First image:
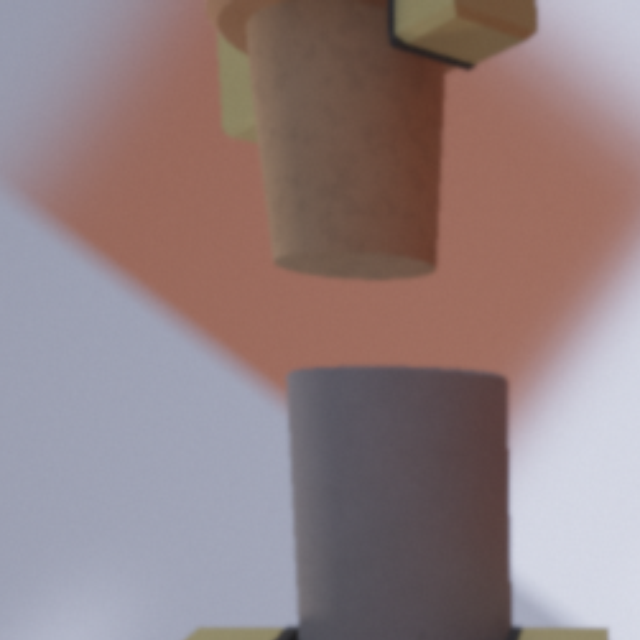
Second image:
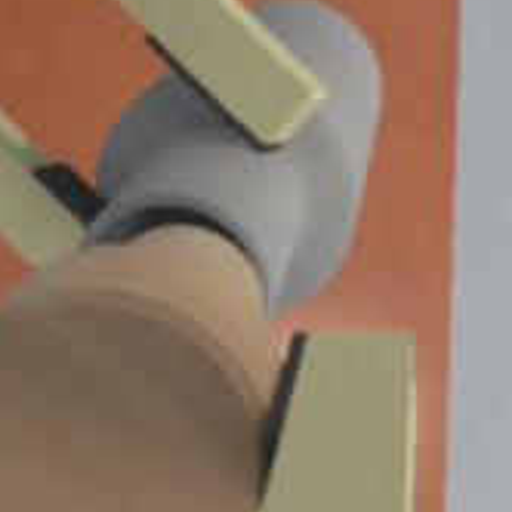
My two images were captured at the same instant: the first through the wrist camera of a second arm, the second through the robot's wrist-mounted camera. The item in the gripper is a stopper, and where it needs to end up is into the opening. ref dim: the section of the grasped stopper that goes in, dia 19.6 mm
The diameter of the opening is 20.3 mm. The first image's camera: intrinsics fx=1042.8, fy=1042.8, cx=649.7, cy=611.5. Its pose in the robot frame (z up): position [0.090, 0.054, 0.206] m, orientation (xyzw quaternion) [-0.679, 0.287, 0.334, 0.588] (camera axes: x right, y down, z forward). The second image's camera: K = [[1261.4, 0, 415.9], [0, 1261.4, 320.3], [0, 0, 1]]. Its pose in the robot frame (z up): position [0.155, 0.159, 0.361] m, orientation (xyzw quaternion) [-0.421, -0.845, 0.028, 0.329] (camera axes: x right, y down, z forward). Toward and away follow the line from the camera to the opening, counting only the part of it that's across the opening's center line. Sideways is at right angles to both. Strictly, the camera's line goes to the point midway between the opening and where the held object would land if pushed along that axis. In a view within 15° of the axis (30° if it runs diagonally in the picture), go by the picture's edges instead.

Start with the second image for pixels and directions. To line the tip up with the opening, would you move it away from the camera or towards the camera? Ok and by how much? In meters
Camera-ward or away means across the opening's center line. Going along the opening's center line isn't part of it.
Away, 0.0042 m
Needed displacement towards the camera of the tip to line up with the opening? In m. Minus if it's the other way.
-0.0042
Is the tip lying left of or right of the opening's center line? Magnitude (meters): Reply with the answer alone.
Right, 0.0018 m
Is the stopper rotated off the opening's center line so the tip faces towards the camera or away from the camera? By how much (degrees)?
0°
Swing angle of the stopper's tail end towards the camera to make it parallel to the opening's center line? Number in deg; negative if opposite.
0
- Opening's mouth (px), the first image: (399, 375)
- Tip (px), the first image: (356, 266)
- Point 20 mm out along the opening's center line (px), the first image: (393, 182)
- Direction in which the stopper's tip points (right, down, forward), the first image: [0.00, 0.99, 0.14]
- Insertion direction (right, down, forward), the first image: [0.00, 0.99, 0.14]
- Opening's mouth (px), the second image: (172, 289)
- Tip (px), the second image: (184, 302)
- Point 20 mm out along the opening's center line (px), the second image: (133, 354)
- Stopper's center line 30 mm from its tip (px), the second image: (117, 421)
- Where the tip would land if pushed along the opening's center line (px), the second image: (202, 268)
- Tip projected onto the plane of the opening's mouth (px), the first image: (360, 375)
